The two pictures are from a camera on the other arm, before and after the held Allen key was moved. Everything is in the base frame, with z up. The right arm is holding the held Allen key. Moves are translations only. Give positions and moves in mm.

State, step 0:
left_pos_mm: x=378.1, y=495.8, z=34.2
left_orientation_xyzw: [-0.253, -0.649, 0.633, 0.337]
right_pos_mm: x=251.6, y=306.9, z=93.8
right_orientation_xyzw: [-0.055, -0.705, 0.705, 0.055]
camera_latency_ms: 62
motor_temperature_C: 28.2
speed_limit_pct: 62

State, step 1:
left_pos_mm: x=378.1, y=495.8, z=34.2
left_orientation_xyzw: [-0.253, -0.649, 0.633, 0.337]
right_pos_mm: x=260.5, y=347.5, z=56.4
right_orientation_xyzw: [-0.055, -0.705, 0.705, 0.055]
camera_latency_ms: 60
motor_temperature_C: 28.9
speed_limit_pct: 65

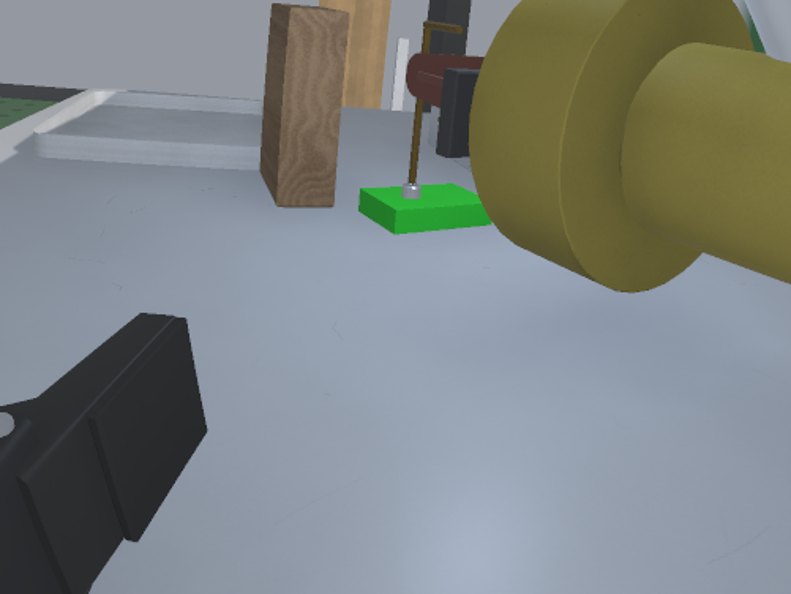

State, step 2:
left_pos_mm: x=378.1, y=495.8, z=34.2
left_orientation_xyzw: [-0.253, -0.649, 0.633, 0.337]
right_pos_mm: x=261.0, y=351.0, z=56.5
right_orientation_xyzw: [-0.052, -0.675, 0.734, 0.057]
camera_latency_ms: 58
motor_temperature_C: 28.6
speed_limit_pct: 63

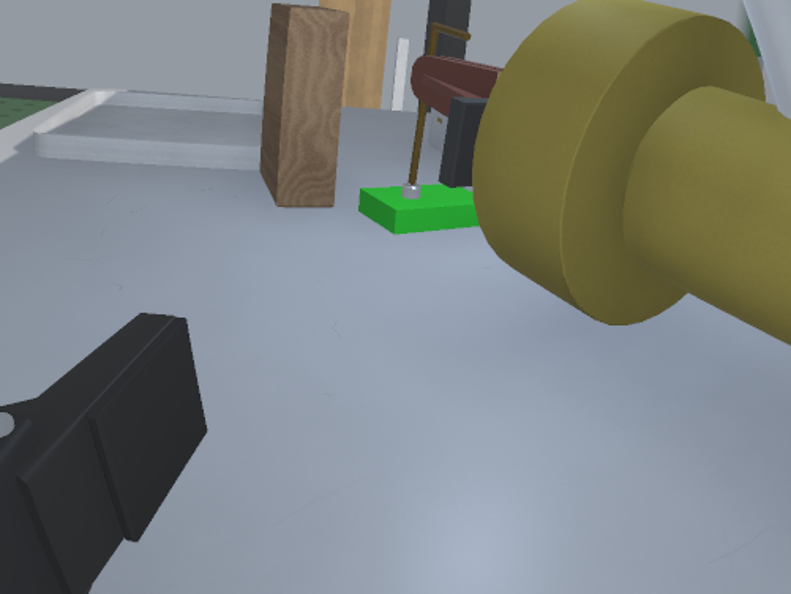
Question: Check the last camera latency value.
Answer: 58 ms
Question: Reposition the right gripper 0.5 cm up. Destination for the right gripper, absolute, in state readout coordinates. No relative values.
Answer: x=261.0, y=351.0, z=61.5
